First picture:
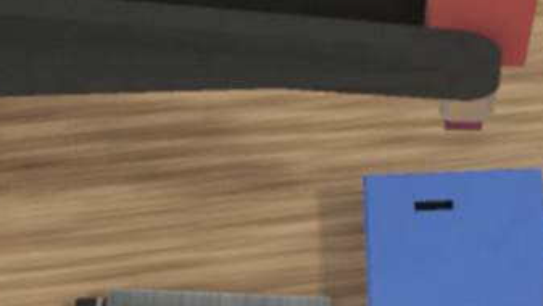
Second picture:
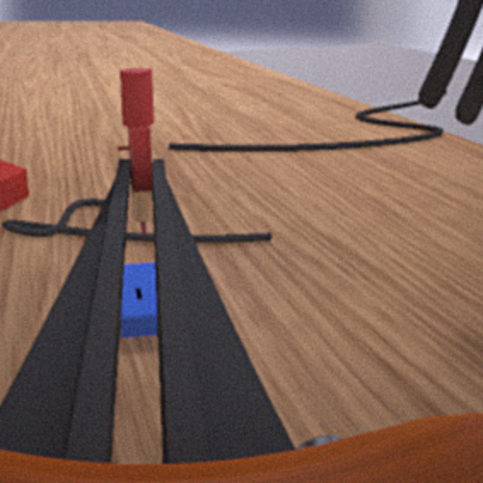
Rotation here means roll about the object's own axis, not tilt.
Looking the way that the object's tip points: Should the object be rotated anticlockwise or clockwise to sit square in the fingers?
Clockwise
